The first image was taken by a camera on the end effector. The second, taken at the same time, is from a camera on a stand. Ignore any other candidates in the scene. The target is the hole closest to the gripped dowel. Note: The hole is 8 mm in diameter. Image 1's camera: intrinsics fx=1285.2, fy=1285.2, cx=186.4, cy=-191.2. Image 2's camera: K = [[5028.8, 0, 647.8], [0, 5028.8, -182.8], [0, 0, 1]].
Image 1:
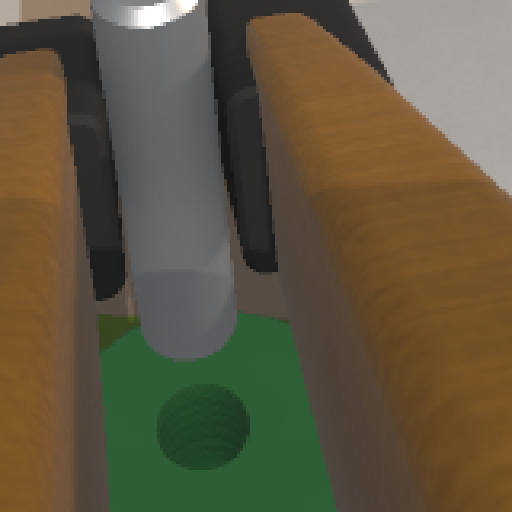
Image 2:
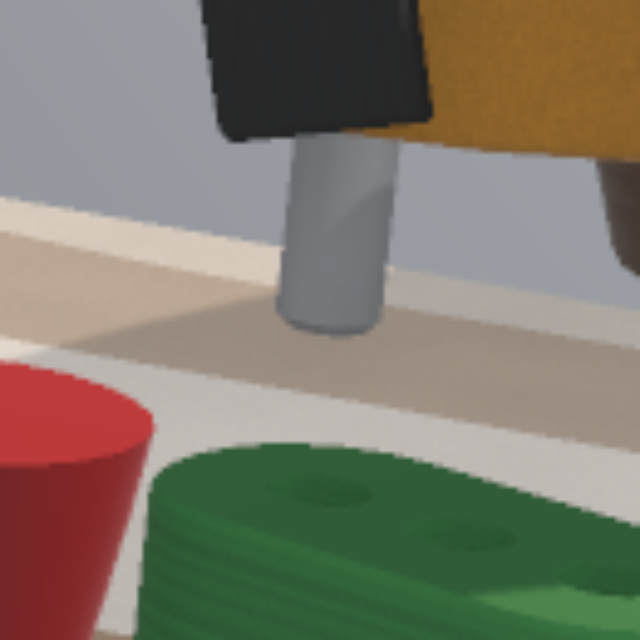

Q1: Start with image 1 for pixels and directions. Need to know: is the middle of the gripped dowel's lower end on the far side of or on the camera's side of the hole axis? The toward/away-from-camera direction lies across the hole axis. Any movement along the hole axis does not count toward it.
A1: Far side

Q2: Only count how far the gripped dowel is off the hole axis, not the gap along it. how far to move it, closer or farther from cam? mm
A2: closer, 0.8 mm

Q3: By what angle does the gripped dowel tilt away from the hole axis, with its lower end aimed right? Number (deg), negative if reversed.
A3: 0
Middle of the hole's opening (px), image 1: [202, 425]
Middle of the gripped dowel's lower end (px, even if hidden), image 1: [189, 324]
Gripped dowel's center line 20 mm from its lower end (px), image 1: [166, 146]
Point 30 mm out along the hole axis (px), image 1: [170, 176]
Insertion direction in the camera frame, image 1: [0.08, 0.85, 0.52]
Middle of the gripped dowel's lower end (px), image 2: [327, 325]
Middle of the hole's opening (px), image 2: [319, 490]
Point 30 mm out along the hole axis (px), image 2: [364, 87]
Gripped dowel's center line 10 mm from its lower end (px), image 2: [341, 191]
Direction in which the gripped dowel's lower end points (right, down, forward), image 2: [-0.12, 0.98, 0.13]
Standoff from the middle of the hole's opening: 1.22 cm
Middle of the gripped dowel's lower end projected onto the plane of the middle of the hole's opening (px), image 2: [309, 488]
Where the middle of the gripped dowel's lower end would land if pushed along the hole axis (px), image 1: [201, 417]

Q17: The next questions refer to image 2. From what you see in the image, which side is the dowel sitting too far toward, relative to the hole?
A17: The left

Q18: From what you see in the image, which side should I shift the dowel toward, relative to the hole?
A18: The right
